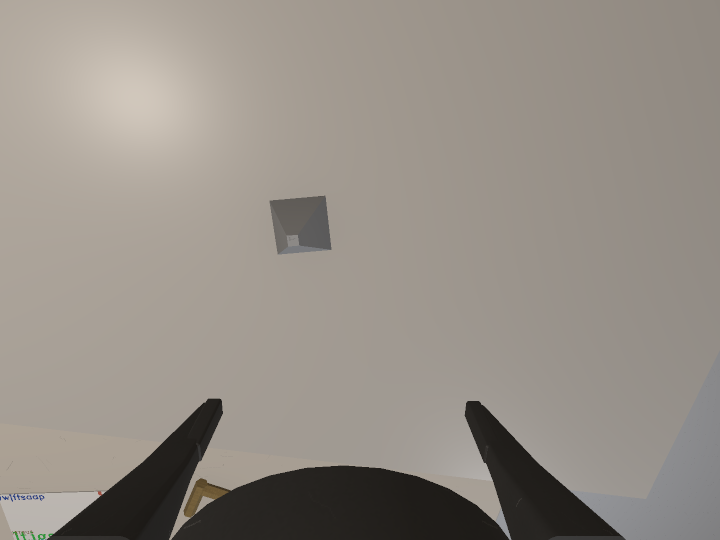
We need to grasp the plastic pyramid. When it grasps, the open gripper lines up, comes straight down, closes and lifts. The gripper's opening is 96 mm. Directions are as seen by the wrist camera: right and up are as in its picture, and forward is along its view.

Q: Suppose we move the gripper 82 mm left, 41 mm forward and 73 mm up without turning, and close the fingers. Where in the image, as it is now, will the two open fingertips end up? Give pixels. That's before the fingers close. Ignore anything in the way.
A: [85, 230] and [280, 234]

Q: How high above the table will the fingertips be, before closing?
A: 19 mm

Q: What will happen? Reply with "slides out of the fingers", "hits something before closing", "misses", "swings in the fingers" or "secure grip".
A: hits something before closing

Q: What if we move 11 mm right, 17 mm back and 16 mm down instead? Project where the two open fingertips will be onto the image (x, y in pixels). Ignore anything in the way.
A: [237, 468] and [507, 469]

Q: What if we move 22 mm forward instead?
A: [239, 389] and [452, 391]

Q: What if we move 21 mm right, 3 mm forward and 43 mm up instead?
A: [278, 296] and [515, 300]
